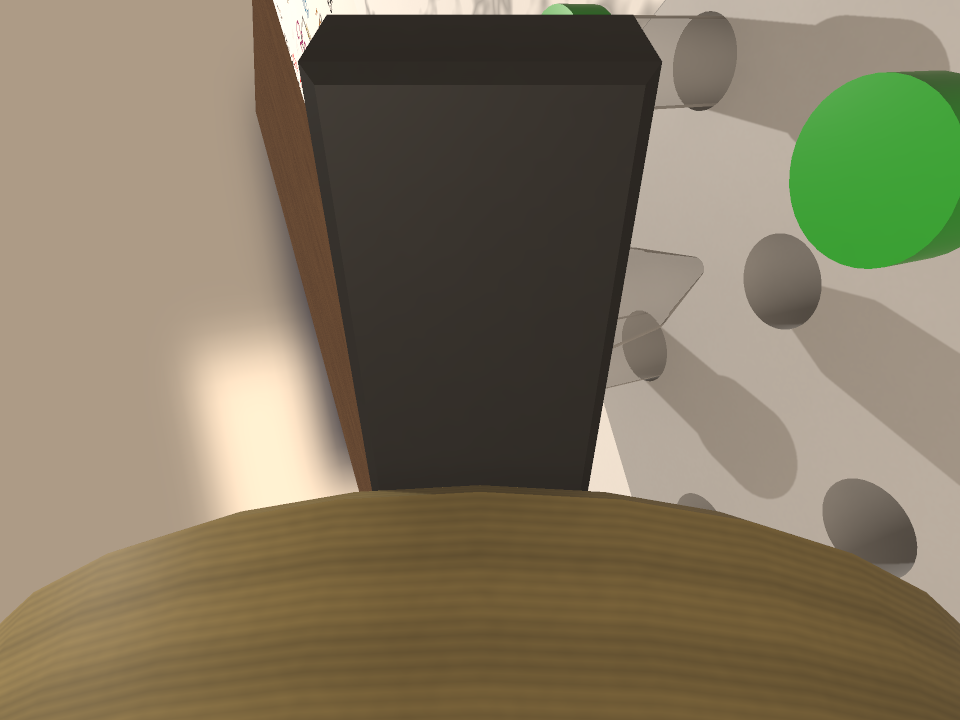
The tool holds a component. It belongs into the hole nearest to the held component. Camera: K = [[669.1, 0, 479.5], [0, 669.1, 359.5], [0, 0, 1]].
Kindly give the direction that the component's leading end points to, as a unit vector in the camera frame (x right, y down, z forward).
[0.85, -0.35, 0.39]

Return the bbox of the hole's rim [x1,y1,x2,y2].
[743, 233, 821, 329]

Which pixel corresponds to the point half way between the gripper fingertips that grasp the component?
[479, 336]

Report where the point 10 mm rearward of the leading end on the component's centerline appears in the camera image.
[649, 285]

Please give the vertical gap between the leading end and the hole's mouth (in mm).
7.7 mm

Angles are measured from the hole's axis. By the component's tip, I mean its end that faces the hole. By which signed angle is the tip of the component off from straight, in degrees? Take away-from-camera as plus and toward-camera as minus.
+2°

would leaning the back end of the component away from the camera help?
yes

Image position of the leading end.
[696, 266]

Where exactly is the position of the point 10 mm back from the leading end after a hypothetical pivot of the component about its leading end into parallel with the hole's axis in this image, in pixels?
[645, 275]

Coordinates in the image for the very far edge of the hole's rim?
[744, 287]

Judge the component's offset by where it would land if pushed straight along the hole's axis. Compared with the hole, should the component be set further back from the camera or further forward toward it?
Further forward

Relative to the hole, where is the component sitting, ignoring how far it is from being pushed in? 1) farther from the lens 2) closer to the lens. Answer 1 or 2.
1

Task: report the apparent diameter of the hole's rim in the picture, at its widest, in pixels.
96 px

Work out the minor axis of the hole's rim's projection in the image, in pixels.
77 px

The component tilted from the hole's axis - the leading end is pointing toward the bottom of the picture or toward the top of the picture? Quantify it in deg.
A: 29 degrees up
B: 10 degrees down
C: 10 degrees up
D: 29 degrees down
C

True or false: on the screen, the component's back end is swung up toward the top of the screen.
False

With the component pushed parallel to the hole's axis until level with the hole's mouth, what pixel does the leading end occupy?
[732, 260]

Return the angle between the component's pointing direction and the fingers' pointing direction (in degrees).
59 degrees

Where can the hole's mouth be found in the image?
[780, 282]
